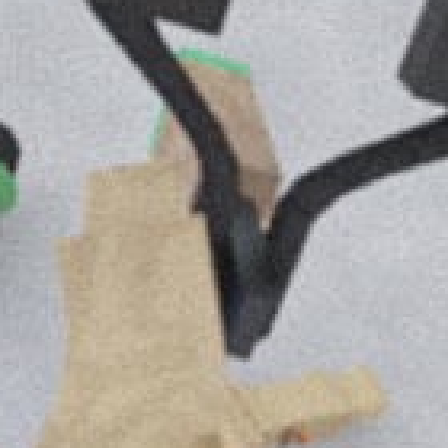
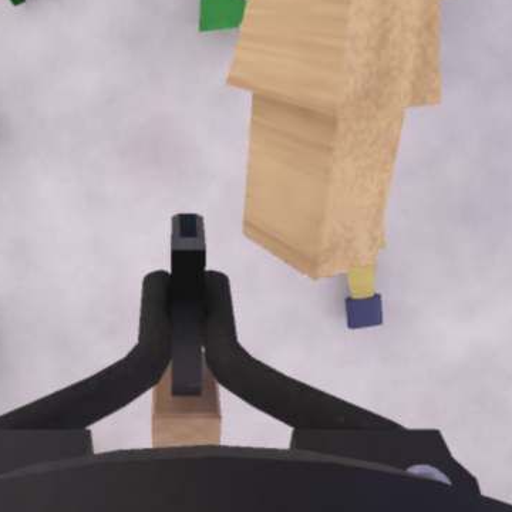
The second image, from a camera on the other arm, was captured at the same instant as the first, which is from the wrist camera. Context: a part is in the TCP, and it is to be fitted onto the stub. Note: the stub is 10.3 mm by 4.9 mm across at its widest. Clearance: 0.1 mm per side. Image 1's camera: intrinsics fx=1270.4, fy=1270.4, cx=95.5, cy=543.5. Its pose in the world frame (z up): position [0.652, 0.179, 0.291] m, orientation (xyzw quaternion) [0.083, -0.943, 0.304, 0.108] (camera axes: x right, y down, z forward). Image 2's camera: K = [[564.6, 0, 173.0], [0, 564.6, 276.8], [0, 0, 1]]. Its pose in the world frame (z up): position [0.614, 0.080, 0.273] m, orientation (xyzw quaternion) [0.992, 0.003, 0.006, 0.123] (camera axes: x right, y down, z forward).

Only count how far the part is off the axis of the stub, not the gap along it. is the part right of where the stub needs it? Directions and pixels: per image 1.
no
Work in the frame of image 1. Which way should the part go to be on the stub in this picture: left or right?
right
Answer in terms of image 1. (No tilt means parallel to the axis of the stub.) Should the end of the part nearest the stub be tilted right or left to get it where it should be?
left
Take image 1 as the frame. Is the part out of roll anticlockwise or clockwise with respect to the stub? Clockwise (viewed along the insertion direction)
anticlockwise
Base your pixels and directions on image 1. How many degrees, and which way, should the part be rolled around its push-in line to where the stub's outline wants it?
27° clockwise.
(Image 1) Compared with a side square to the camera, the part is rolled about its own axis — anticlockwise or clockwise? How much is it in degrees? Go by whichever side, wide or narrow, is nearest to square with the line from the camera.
anticlockwise, 10°
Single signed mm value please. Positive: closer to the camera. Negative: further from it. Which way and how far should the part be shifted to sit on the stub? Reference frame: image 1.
-14.5
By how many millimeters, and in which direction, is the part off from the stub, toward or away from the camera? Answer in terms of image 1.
14.5 mm toward the camera
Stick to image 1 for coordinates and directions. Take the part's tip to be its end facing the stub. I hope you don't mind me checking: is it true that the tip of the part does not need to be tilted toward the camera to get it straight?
Yes
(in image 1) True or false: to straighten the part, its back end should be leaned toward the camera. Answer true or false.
true
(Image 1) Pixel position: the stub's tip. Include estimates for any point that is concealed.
(245, 324)
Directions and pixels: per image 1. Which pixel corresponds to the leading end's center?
(144, 227)
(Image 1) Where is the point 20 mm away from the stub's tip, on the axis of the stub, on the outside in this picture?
(264, 410)
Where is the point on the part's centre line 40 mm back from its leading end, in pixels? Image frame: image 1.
(145, 435)
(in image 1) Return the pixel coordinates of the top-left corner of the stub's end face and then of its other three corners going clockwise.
(247, 292), (267, 298), (244, 355), (224, 350)
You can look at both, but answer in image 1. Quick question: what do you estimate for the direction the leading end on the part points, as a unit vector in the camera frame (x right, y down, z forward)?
[0.03, -0.65, 0.76]
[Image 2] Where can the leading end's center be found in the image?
(305, 248)
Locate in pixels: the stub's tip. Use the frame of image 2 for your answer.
(188, 224)
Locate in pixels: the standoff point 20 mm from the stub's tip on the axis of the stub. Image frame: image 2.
(190, 82)
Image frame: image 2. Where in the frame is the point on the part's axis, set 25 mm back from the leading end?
(332, 44)
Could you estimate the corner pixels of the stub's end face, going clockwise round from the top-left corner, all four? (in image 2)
(179, 213), (195, 213), (197, 237), (179, 237)
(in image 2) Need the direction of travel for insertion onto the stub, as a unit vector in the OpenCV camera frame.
[0.00, 0.85, 0.53]
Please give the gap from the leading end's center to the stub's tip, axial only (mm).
0.8 mm
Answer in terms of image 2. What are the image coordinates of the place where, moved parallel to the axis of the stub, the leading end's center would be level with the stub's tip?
(304, 254)
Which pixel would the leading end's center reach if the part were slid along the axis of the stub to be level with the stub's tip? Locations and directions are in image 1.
(144, 225)
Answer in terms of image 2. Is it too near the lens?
Yes
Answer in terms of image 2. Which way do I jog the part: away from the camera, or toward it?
away
